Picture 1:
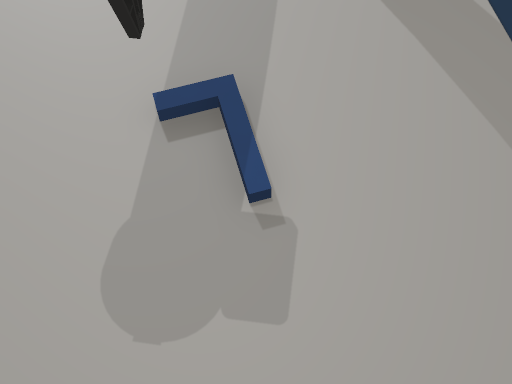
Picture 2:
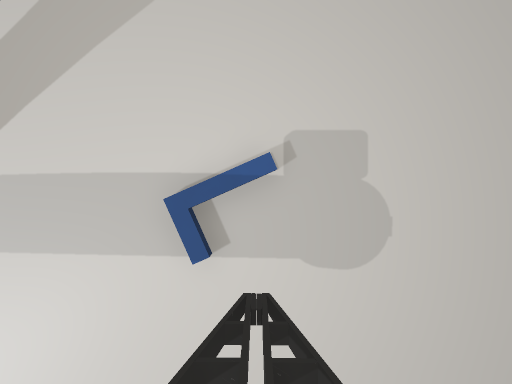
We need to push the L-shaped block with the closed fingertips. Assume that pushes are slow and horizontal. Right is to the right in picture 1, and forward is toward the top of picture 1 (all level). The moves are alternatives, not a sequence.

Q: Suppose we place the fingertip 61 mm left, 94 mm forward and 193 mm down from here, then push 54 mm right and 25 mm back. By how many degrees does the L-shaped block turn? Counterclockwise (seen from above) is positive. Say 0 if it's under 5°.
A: 0

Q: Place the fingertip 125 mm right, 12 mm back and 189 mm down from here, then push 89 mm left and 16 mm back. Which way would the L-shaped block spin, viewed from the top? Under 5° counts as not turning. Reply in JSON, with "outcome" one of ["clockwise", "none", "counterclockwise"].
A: {"outcome": "clockwise"}

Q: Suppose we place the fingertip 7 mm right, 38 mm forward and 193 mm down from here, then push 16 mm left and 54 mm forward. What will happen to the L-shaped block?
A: It slides, and turns clockwise by about 25° (seen from above).

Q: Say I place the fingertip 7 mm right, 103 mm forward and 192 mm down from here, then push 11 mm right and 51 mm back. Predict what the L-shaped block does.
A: It slides, and turns counterclockwise by about 20° (seen from above).

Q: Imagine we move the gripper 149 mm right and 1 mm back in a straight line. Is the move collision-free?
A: Yes

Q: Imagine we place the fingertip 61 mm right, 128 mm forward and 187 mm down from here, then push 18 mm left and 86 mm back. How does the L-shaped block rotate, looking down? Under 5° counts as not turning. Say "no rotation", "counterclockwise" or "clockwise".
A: no rotation

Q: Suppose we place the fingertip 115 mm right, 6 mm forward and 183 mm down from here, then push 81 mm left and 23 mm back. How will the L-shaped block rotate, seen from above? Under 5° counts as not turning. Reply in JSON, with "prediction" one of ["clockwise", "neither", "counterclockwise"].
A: {"prediction": "clockwise"}

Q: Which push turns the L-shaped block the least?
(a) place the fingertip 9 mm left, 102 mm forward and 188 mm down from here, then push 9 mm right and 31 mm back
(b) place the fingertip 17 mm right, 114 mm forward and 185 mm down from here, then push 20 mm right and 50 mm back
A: (b)

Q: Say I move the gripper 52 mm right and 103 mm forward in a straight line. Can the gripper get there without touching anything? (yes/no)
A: yes
